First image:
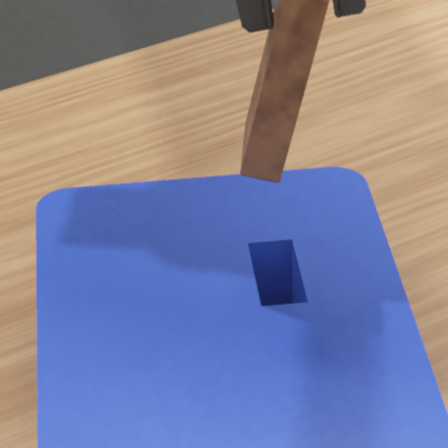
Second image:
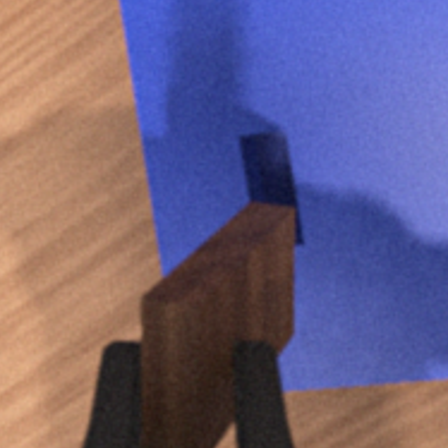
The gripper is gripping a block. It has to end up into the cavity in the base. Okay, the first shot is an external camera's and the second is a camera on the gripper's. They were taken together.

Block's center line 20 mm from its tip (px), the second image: (228, 316)
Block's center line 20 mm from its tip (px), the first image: (283, 68)
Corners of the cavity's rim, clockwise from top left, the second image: (238, 136), (285, 130), (304, 244), (257, 249)
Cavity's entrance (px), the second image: (271, 190)
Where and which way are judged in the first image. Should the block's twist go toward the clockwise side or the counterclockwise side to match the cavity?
counterclockwise
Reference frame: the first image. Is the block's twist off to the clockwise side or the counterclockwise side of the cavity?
clockwise
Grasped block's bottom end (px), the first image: (261, 154)
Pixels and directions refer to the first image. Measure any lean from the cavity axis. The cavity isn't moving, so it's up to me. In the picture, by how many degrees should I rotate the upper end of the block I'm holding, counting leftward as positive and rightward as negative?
14°
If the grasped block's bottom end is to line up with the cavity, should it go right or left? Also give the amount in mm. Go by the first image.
2.9 mm right
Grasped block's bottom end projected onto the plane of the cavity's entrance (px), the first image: (263, 257)
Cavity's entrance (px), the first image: (277, 271)
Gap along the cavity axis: 25.9 mm
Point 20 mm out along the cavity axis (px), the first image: (276, 192)
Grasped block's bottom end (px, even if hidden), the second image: (273, 265)
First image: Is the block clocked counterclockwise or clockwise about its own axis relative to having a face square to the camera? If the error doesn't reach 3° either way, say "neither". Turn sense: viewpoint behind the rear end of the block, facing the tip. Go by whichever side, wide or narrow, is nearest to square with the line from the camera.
Counterclockwise
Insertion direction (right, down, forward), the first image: [0.02, 0.81, 0.58]
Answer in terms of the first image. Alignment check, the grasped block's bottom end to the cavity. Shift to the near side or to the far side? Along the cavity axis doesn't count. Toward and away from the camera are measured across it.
Near side
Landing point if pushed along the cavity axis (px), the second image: (287, 216)
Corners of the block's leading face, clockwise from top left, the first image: (247, 127), (279, 134), (275, 183), (242, 175)
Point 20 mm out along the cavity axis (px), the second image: (259, 222)
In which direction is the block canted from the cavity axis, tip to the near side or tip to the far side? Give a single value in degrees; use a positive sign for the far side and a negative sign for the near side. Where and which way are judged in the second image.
-6
